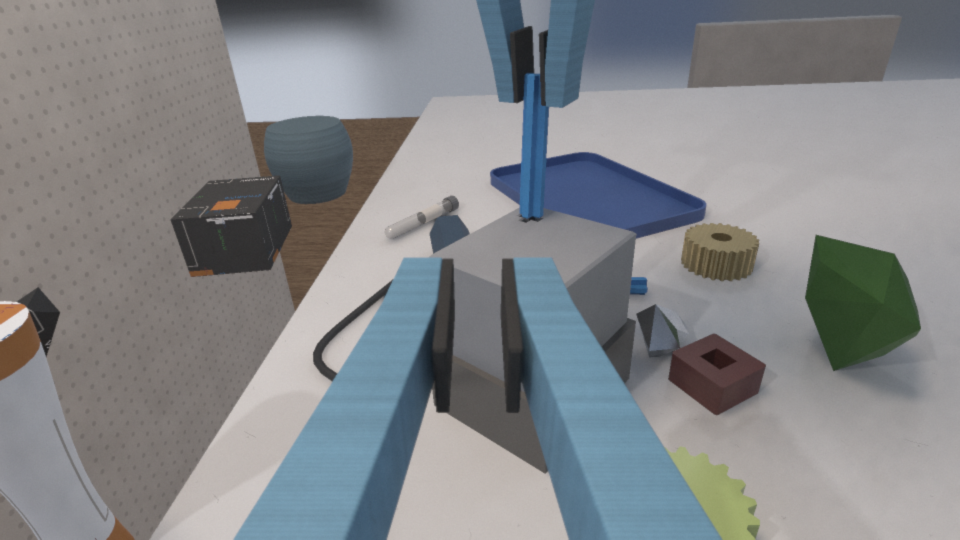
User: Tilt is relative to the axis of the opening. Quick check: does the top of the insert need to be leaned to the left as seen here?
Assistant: Yes.
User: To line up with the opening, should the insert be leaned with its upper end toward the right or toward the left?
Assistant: Its upper end should be leaned toward the left.
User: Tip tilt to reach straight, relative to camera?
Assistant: 7° away from the camera.
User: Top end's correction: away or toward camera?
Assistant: toward
